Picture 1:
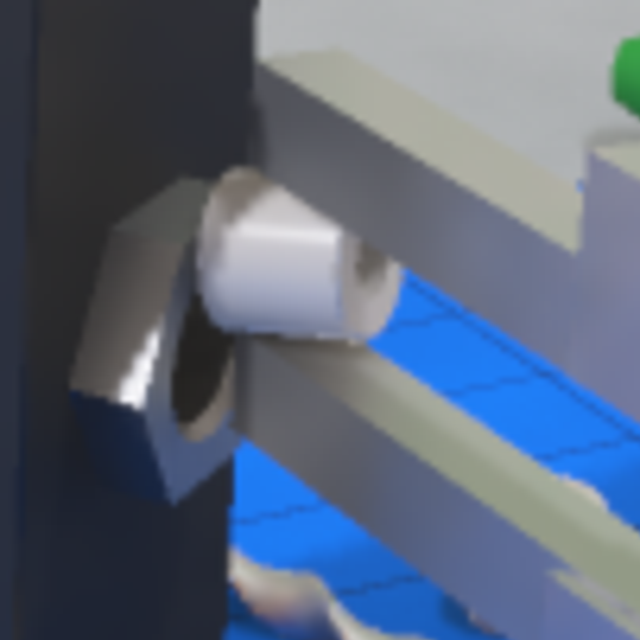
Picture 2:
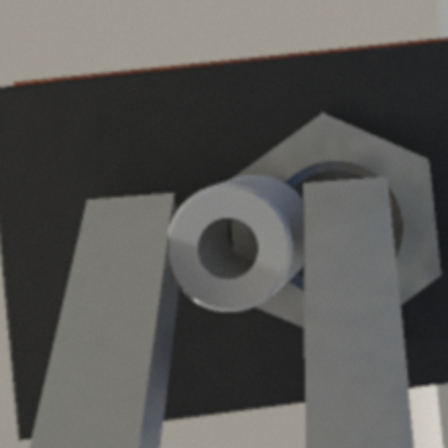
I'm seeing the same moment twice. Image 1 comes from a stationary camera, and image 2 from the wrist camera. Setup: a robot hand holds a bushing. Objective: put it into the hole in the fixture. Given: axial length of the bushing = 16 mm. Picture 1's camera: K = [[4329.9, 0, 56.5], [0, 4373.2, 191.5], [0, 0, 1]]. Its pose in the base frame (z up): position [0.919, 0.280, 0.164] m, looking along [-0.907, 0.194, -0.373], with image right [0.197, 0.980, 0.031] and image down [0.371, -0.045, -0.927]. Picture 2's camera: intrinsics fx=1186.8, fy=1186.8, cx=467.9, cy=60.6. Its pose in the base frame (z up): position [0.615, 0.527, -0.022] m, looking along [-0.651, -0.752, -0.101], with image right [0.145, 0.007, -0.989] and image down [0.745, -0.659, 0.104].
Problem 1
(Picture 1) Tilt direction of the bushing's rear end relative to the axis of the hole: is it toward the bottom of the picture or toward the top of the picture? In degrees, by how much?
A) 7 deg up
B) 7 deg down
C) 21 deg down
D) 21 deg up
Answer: A

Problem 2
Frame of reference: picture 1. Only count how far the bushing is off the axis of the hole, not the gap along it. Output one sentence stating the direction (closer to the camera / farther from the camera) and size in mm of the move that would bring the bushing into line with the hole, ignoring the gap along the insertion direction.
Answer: Move it 3.9 mm farther from the camera.

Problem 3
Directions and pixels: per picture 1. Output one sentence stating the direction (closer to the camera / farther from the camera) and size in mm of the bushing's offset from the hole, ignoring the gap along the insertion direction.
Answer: The bushing is 3.9 mm closer to the camera.

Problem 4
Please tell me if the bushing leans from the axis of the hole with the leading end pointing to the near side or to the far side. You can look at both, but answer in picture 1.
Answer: Far side

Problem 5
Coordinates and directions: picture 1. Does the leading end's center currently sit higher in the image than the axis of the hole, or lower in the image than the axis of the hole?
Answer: Higher
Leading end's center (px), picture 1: [233, 248]
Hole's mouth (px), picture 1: [213, 348]
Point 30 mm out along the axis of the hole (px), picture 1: [480, 413]
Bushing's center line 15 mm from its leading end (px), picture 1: [366, 260]
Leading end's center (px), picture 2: [255, 232]
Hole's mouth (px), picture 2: [334, 229]
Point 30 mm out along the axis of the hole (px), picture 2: [330, 255]
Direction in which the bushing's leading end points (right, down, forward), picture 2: [0.04, 0.02, 1.00]
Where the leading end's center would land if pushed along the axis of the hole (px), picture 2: [255, 231]
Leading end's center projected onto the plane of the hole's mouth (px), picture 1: [222, 246]
